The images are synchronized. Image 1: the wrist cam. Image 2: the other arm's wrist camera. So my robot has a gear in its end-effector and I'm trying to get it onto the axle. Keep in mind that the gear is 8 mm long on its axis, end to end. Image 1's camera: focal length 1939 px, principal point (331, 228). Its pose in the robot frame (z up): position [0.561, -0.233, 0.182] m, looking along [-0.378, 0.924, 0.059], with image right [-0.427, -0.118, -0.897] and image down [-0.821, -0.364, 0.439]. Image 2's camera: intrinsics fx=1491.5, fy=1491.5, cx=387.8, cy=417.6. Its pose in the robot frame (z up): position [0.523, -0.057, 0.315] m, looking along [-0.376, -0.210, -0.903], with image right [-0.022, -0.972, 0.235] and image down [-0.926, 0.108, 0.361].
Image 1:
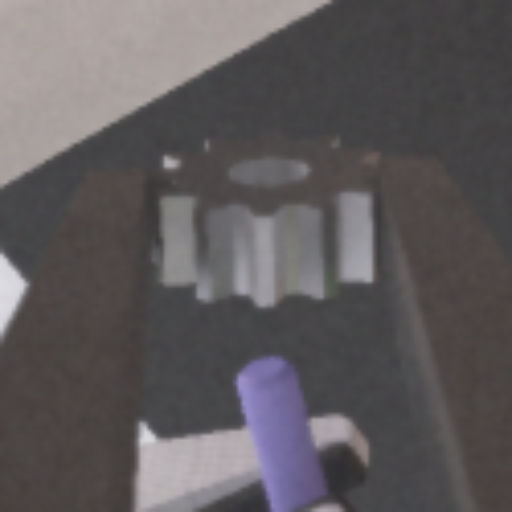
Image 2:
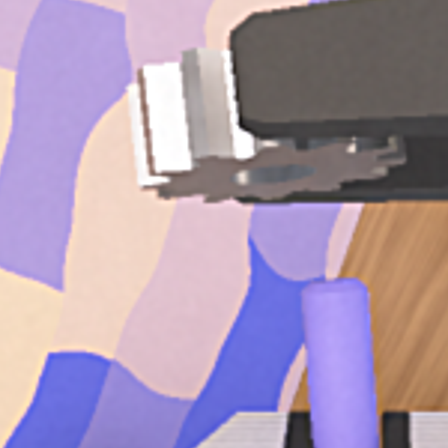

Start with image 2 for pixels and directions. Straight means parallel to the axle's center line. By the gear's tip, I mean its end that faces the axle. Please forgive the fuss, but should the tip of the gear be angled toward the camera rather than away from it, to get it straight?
No
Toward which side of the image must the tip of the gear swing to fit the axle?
Left
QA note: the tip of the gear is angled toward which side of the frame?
Right
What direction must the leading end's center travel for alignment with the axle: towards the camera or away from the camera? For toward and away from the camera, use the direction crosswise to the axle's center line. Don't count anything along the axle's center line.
towards
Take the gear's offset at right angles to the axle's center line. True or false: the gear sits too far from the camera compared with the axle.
True
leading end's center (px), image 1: (271, 257)
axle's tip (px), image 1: (263, 368)
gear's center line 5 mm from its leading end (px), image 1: (269, 204)
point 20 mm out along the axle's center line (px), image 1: (206, 162)
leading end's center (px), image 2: (273, 174)
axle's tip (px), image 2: (333, 280)
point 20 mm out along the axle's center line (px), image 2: (313, 21)
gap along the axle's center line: 0.0086 m
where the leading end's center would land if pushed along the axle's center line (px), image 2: (282, 281)
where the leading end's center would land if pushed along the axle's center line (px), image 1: (294, 341)
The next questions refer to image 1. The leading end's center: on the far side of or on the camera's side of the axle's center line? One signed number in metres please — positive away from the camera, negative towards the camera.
0.0035
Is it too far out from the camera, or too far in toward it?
Too far out from the camera, 3.5 mm.
